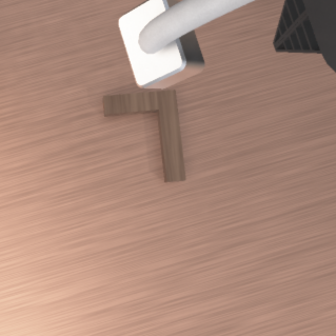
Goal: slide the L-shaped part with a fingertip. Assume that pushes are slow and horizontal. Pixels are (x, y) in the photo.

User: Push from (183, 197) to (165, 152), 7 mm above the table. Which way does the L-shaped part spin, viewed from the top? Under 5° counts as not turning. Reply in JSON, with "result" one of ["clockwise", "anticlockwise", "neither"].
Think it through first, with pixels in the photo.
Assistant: In the photo, it goes mostly up.
The center of mass is at (155, 124).
The push's line passes through the center of mass.
Pushing up, through the center of mass, slides it with almost no turn.
Answer: {"result": "neither"}
